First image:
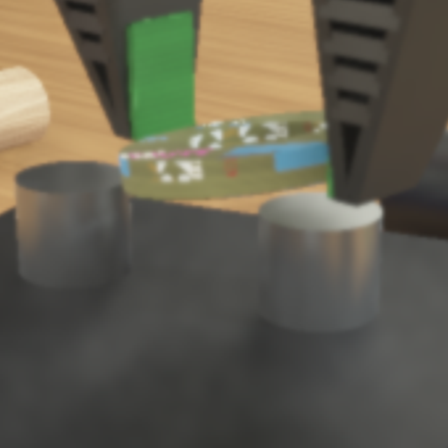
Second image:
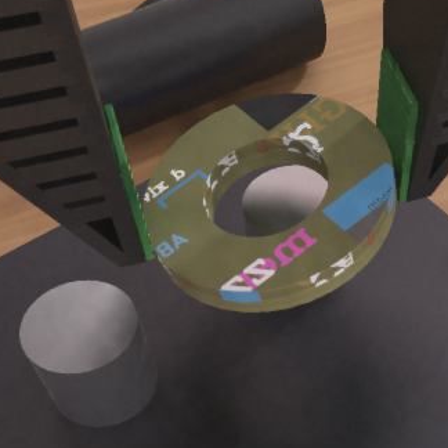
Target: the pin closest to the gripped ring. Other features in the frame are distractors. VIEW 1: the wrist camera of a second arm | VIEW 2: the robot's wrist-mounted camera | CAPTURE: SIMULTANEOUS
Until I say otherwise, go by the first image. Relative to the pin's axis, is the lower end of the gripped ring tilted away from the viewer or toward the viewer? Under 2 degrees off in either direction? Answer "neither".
toward
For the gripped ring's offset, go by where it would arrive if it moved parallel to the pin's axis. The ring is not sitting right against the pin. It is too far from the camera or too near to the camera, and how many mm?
Too near to the camera, by 2.0 mm.
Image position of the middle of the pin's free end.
x=320, y=210
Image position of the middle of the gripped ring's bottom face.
x=257, y=170
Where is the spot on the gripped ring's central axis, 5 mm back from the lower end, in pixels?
x=253, y=140
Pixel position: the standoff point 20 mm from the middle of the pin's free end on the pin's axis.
x=322, y=94
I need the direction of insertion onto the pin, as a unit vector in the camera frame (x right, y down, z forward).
[0.01, 0.92, 0.39]
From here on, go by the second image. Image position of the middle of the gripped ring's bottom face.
x=273, y=210
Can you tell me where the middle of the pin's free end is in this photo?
x=294, y=202
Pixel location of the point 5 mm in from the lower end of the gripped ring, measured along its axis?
x=266, y=190
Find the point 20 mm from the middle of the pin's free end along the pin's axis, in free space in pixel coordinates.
x=290, y=113
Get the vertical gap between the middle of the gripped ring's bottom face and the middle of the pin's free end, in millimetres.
7.6 mm
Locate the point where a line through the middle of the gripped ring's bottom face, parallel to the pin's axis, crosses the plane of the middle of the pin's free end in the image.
x=275, y=241
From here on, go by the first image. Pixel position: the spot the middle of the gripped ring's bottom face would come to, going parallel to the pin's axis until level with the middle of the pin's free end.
x=257, y=213
